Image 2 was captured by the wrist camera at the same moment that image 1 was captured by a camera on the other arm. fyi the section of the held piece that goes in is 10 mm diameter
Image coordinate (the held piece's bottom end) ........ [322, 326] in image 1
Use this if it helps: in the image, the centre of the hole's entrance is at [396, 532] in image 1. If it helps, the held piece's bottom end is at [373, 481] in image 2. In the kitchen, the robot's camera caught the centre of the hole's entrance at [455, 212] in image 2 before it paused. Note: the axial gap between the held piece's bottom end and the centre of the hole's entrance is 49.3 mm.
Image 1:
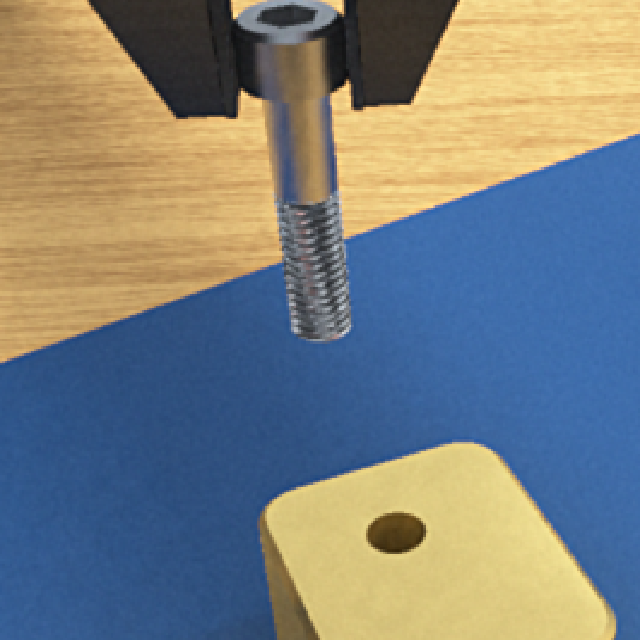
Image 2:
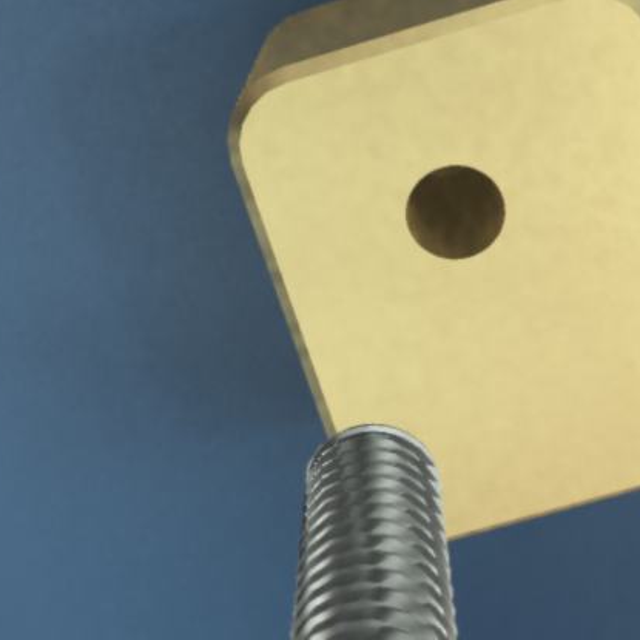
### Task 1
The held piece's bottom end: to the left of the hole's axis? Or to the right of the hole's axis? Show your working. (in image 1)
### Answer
Tip at [322, 326], hole at [396, 532]
Gap along the axis ≈ 49.3 mm
Pushed straight in, it lands at [346, 547]
Its miss has a component of 50.8 px to the left
Scale that way ≈ 5.45 px/mm
Offset = 50.8 / 5.45 = 9.3 mm
Final answer: left
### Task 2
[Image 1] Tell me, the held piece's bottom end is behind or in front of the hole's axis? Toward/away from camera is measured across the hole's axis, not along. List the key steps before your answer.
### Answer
Image 1: tip at [322, 326], hole at [396, 532]
Image 2: tip at [373, 481], hole at [455, 212]
Let g be the gap along the axis, d the offset away from image 1's camera, and s the offset to the right in image 1
s ≈ -9.3 mm
In image 1 it looks 34.1 mm out along the axis: 0.73 g + 0.68 d + 0.02 s = 34.1
In image 2 it looks 17.8 mm out along the axis: 0.35 g - 0.92 d + 0.18 s = 17.8
Solving: g = 49.2 mm, d = -2.4 mm
Final answer: in front
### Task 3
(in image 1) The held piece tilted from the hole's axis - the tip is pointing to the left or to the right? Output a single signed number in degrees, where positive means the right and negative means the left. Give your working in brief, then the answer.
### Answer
Tip at [322, 326]
50 mm back along its center line: [288, 29]
If it were straight, that would be at [288, 28]
The difference has a component of 0.3 px to the left
At about 7.35 px/mm, that's 0.3 / 7.35 = 0.0 mm
Its tail end leans asin(0.0 / 50) = 0° that way
Final answer: 0
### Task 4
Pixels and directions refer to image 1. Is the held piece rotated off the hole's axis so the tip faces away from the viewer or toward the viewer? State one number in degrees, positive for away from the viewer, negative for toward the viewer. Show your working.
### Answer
If it were straight, the held piece would be seen about 56° from end-on
It's seen about 56° from end-on
Its tail end leans 56 - 56 = 0°
Final answer: 0
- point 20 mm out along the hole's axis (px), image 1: [389, 450]
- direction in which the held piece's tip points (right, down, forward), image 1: [0.00, 0.80, 0.60]
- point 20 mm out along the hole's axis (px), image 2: [469, 284]
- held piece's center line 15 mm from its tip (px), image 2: [373, 625]
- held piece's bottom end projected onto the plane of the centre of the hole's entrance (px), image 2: [373, 234]
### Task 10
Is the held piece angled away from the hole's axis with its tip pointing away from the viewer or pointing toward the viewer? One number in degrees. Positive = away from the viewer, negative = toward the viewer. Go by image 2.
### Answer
-1
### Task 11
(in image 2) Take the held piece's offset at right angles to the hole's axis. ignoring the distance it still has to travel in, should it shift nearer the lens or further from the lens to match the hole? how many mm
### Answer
nearer the lens, 1.7 mm
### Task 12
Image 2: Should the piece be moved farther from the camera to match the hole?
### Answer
No
